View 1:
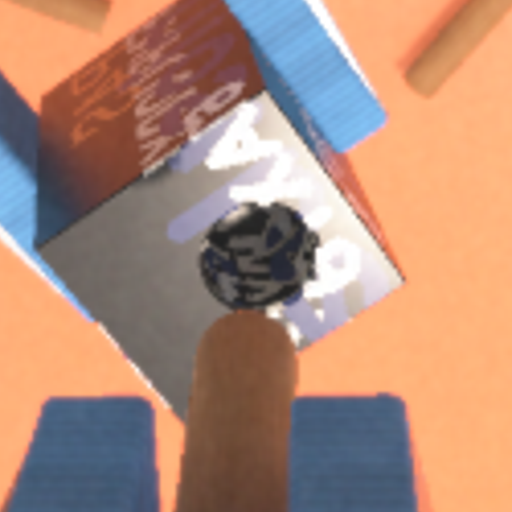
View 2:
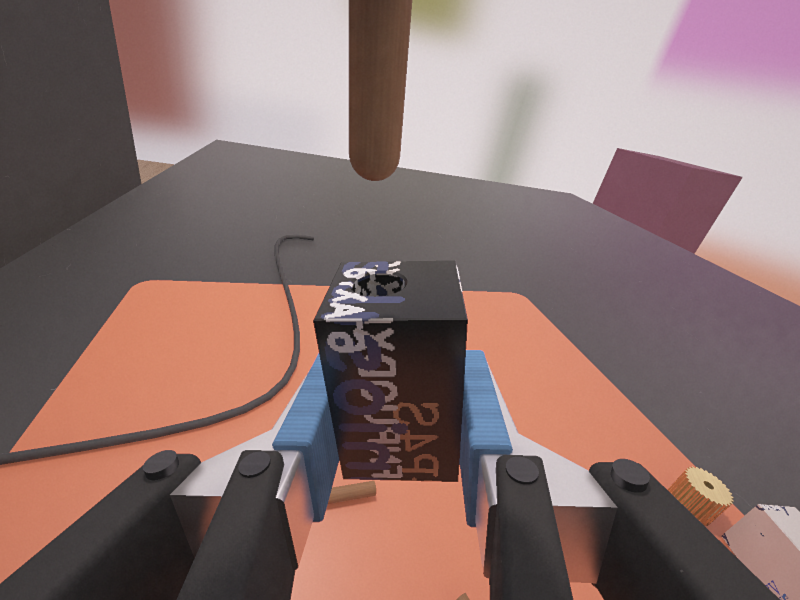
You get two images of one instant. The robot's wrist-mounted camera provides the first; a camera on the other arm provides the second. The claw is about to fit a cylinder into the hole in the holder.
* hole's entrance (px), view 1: (260, 258)
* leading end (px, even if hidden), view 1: (248, 337)
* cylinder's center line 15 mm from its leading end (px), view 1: (240, 437)
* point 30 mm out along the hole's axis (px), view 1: (307, 424)
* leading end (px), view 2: (373, 179)
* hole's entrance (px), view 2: (378, 282)
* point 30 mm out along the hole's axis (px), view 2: (365, 119)
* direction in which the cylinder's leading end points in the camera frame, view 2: [-0.08, 0.82, 0.57]
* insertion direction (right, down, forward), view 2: [0.04, 0.87, 0.49]
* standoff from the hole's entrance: 21.3 mm
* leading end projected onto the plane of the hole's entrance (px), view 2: (382, 293)
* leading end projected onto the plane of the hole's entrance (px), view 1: (223, 230)

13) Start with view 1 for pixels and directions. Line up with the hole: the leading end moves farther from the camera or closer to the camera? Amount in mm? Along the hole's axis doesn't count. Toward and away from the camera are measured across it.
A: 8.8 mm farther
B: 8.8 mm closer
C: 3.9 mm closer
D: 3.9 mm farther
D

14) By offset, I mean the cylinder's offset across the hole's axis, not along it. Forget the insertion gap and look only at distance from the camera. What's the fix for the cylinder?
Move it away from the camera.

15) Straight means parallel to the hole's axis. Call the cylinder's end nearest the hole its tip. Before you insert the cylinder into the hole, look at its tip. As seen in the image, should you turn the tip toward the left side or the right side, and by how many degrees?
The left side, 8 degrees

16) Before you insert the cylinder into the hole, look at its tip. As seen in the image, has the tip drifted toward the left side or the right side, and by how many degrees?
The right side, 8 degrees

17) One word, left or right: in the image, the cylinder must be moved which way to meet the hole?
right

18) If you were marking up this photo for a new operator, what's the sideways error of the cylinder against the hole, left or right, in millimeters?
Left, 2.8 mm
